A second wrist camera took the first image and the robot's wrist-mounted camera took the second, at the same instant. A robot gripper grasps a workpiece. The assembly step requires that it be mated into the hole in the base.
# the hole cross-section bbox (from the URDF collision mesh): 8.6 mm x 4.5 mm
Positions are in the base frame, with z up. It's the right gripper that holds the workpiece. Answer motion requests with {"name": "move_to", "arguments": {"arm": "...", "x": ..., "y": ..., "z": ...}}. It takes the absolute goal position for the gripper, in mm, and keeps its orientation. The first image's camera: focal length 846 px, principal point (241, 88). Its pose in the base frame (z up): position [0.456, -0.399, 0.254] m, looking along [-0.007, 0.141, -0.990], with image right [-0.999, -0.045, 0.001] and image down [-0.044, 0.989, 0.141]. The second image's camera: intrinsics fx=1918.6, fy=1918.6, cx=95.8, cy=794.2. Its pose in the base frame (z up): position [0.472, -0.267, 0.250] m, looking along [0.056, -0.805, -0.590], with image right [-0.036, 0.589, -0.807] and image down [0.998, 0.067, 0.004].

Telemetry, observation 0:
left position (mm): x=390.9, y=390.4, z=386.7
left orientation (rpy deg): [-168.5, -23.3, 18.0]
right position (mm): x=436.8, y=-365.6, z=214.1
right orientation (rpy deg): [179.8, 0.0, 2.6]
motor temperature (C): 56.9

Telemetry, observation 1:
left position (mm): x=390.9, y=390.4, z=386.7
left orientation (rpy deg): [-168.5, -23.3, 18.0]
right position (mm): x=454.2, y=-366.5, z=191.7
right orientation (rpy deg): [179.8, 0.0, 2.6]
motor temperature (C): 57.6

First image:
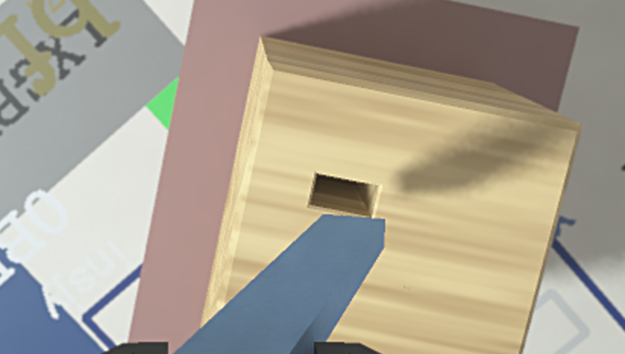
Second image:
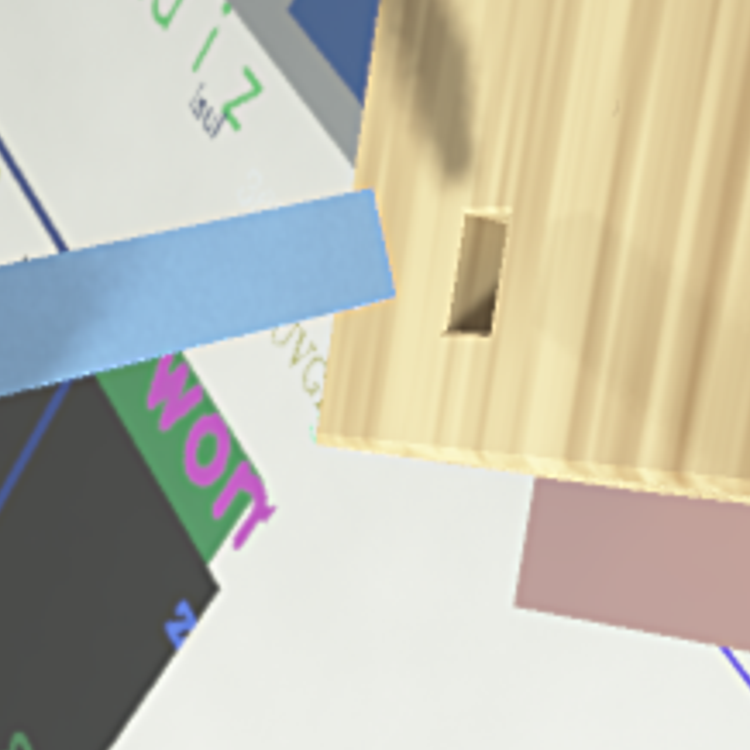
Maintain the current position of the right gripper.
{"name": "move_to", "arguments": {"arm": "right", "x": 454.2, "y": -366.5, "z": 191.7}}
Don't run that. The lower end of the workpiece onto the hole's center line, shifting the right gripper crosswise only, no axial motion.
{"name": "move_to", "arguments": {"arm": "right", "x": 453.9, "y": -367.5, "z": 191.7}}
